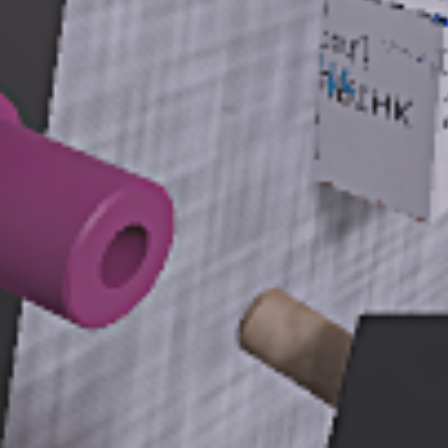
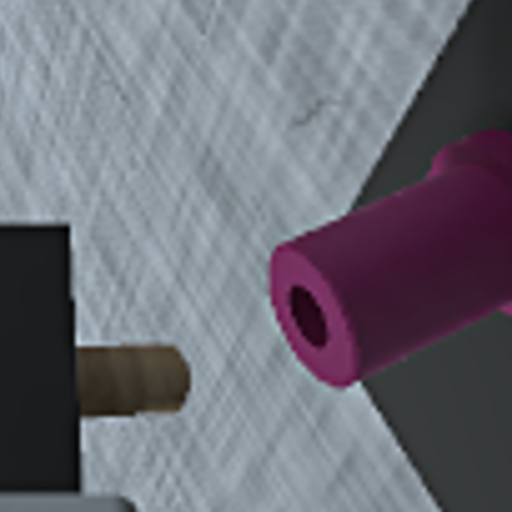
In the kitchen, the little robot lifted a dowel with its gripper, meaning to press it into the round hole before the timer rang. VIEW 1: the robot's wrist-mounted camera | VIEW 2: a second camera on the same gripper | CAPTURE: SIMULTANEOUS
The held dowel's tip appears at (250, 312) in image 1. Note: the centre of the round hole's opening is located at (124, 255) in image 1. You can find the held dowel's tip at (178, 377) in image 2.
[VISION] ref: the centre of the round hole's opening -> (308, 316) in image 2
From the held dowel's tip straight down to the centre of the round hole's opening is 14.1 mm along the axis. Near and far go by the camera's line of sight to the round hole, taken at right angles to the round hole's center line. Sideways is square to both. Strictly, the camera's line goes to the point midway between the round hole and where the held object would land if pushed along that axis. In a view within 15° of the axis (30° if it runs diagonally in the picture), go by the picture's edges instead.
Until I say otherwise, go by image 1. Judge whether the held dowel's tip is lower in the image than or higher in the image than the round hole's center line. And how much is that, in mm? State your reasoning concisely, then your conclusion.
Tip at (250, 312), round hole at (124, 255)
Gap along the axis ≈ 14.1 mm
Pushed straight in, it lands at (125, 255)
Its miss has a component of 0.7 px up in the image
Scale that way ≈ 12.86 px/mm
Offset = 0.7 / 12.86 = 0.1 mm
Answer: 0.1 mm higher
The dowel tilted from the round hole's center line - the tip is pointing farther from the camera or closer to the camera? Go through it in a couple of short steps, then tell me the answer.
If it were straight, the dowel would be seen about 58° from end-on
It's seen about 77° from end-on
Its rear end leans 77 - 58 = 19° farther from the camera, so its tip points closer to the camera
Answer: Closer
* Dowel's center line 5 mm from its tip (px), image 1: (301, 344)
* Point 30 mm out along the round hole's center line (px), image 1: (408, 384)
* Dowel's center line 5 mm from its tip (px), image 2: (130, 379)
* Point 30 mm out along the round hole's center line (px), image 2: (17, 455)
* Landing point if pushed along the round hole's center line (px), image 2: (307, 315)
